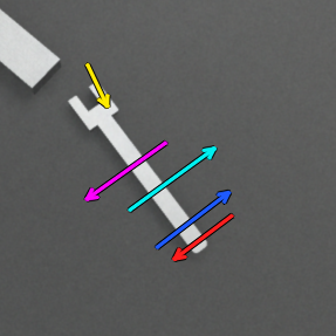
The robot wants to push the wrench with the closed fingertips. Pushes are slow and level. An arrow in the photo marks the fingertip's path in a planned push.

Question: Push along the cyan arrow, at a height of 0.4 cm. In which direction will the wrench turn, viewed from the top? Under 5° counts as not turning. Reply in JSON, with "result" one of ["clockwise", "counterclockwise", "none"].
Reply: {"result": "counterclockwise"}
